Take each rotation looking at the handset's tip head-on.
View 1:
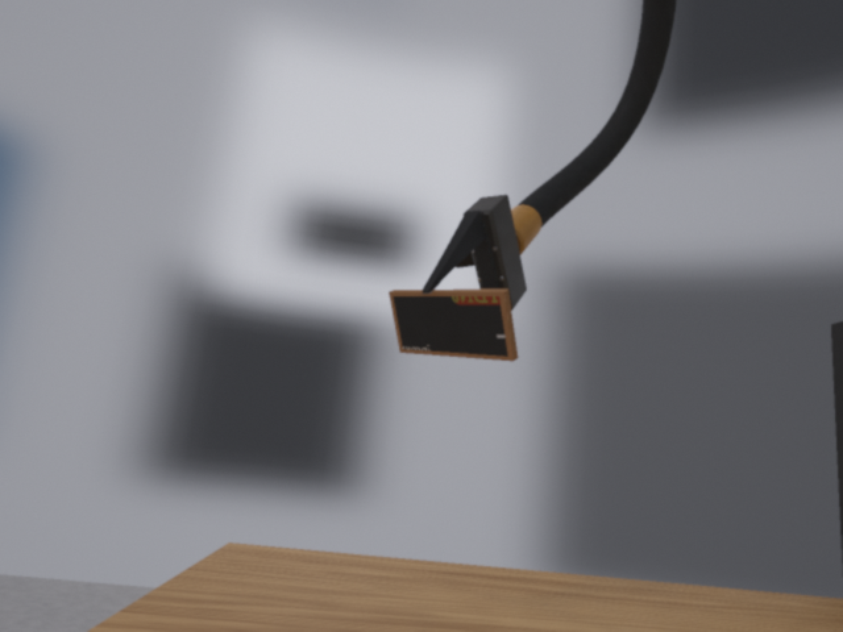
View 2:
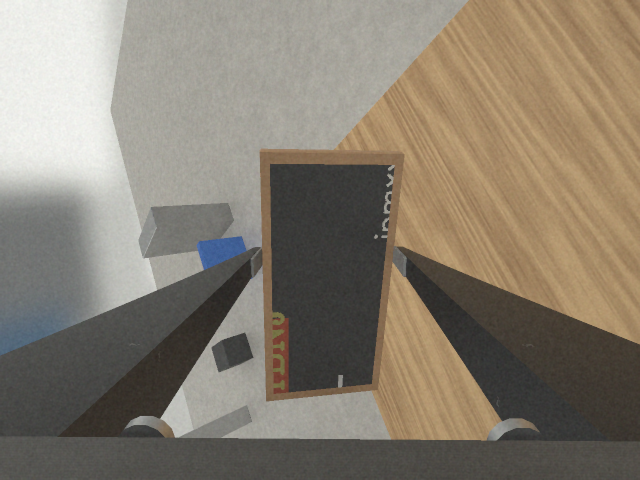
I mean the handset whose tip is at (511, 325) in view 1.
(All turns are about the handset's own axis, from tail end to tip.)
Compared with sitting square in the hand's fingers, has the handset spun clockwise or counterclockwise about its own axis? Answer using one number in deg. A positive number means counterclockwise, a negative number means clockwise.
-11
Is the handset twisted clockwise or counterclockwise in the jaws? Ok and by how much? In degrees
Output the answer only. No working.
Clockwise, 11 degrees
